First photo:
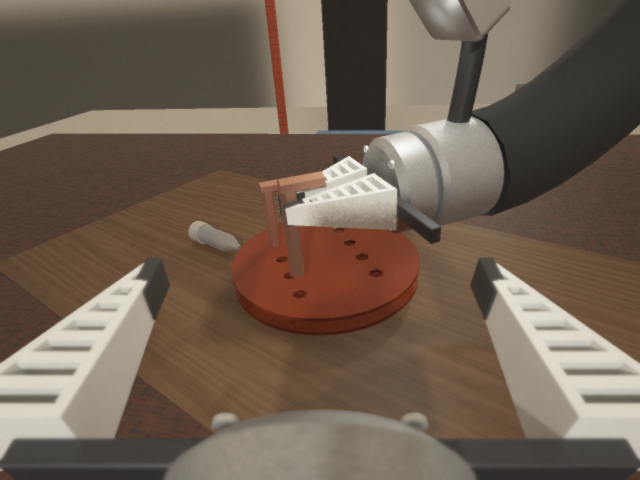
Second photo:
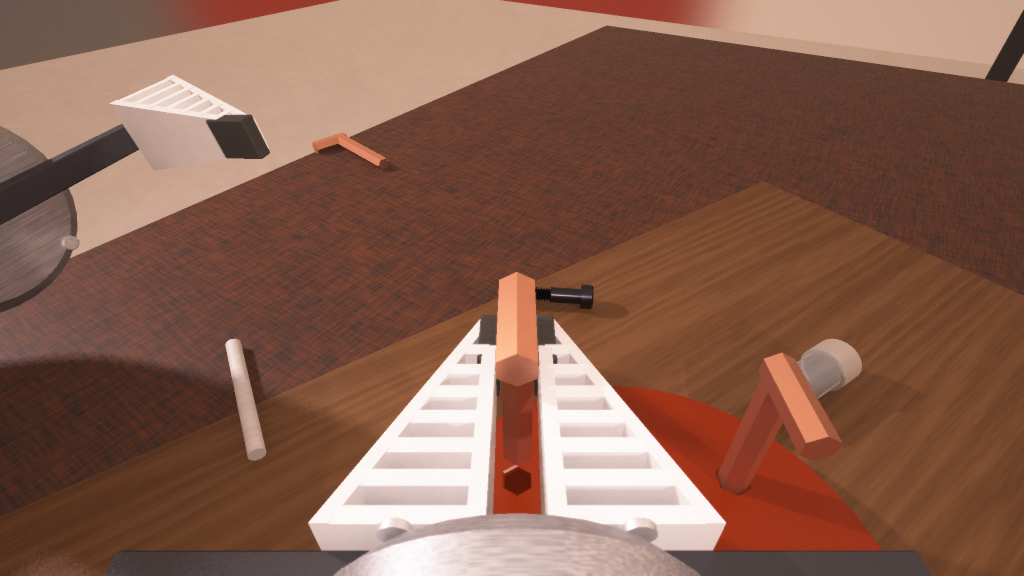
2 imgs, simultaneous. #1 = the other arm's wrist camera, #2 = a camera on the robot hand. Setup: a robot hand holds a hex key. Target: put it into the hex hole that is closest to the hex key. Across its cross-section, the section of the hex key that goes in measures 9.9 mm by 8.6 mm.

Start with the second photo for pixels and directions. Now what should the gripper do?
It's lined up and straight, so guide it straight in.
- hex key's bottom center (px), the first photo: [297, 274]
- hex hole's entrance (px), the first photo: [299, 293]
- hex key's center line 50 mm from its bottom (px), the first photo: [289, 205]
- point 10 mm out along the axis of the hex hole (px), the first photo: [298, 281]
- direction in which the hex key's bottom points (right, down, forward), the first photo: [0.07, 0.86, 0.50]
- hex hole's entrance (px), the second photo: [517, 479]
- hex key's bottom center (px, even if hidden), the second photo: [517, 452]
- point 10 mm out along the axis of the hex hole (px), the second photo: [517, 462]
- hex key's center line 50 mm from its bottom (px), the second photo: [517, 338]
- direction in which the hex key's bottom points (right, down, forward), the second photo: [0.00, 0.77, 0.63]
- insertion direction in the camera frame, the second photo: [0.00, 0.77, 0.63]
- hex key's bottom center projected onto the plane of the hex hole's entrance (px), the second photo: [517, 479]
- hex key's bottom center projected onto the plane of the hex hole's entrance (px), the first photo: [299, 293]
